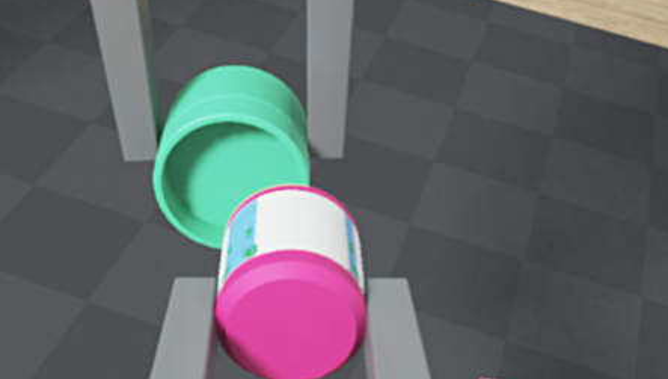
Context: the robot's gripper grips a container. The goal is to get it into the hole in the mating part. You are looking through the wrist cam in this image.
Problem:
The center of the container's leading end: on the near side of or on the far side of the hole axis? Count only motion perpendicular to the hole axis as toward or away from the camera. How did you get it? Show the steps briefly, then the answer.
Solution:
Leading end at [291, 238], hole at [231, 186]
Gap along the axis ≈ 11.5 mm
Pushed straight in, it lands at [291, 208]
Its miss has a component of 18.2 px to the far side
Scale that way ≈ 4.24 px/mm
Offset = 18.2 / 4.24 = 4.3 mm
Answer: far side
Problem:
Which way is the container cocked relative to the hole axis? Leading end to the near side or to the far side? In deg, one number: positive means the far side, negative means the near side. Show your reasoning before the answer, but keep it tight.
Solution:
If it were straight, the container would be seen about 33° from end-on
It's seen about 32° from end-on
Its tail end leans 33 - 32 = 1° to the near side, so its leading end points to the far side
Answer: 1
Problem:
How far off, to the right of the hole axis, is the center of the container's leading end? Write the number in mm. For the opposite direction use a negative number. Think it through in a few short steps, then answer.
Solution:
Leading end at [291, 238], hole at [231, 186]
Gap along the axis ≈ 11.5 mm
Pushed straight in, it lands at [291, 208]
Its miss has a component of 61.3 px right
Scale that way ≈ 4.88 px/mm
Offset = 61.3 / 4.88 = 12.6 mm
Answer: 12.6
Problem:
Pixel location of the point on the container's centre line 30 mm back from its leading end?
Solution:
[291, 332]
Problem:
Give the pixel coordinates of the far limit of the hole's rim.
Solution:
[229, 245]
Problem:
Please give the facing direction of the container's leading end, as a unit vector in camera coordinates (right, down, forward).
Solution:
[0.00, -0.59, 0.81]
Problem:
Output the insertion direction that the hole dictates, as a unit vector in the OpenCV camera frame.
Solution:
[0.00, -0.60, 0.80]
